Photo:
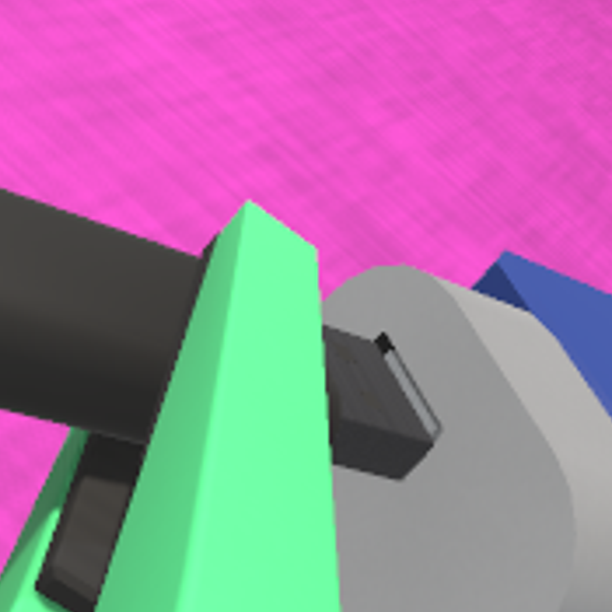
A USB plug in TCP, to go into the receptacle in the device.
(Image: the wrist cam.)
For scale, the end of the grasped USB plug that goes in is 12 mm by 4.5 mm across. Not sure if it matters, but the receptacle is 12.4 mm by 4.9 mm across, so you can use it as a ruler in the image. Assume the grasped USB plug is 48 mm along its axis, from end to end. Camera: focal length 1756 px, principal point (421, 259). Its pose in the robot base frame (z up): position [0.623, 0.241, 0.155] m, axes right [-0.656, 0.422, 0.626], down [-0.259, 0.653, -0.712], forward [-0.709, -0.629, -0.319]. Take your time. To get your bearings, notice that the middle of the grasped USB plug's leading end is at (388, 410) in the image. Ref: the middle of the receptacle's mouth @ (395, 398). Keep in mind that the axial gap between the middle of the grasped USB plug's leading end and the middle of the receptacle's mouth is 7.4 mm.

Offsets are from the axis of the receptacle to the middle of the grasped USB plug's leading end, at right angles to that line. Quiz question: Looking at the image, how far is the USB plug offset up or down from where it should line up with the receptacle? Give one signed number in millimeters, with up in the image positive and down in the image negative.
-1.1 mm
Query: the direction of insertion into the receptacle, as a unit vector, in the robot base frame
[-1.00, 0.00, 0.00]
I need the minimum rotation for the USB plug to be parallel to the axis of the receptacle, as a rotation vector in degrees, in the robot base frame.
[0, 0, 0]
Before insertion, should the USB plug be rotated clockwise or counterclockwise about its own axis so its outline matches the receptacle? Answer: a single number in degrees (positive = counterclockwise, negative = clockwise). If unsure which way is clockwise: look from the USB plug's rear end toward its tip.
0
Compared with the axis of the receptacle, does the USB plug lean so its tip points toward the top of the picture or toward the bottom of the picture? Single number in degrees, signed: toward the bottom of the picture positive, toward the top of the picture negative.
0
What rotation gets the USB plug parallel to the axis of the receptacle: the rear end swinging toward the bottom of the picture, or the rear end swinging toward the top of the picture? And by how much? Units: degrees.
0°
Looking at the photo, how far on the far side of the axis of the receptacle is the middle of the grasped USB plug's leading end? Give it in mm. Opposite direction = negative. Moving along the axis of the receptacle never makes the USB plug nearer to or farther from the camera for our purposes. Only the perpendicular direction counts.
-6.8
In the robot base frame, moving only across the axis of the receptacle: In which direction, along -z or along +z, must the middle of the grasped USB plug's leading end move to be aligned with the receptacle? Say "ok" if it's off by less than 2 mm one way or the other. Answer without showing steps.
-z
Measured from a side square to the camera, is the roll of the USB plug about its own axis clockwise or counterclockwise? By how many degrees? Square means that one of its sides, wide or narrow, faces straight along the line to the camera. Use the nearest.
34° clockwise
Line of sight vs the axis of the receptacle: 44°
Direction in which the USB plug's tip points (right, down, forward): [0.66, 0.26, 0.71]
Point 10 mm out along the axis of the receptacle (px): (314, 373)
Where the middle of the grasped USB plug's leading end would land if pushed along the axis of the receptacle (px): (447, 428)
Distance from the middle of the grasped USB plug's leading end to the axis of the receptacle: 6.9 mm
